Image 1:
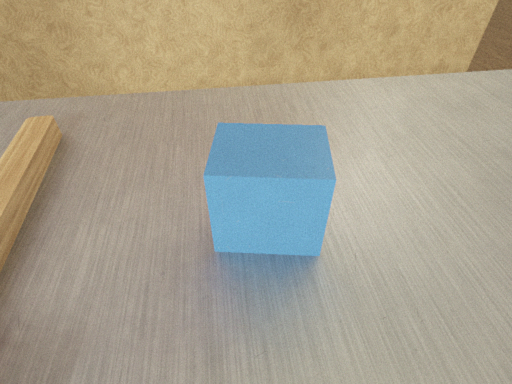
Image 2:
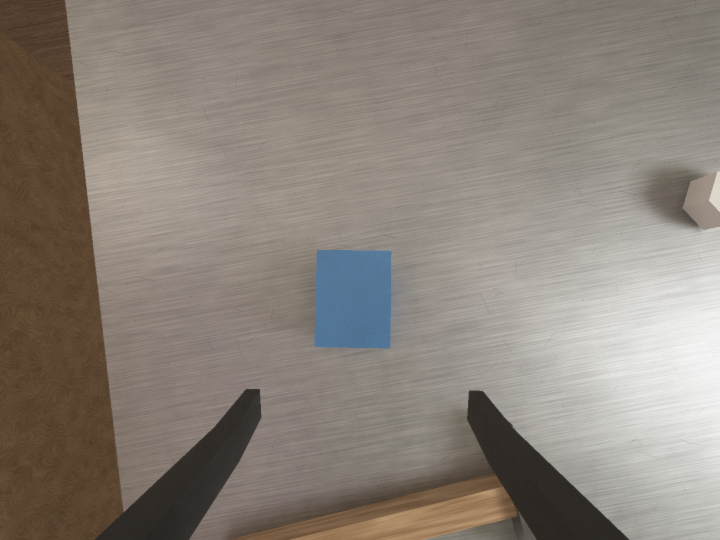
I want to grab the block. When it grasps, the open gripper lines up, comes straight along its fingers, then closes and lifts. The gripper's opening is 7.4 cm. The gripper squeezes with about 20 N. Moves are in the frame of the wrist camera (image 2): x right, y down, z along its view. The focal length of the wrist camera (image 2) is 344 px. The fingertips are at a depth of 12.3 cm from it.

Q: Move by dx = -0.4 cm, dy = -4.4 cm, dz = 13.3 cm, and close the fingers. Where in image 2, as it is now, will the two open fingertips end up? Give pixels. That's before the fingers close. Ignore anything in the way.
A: (306, 274) and (405, 275)

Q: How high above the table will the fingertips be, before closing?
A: 0.5 cm

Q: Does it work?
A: Yes
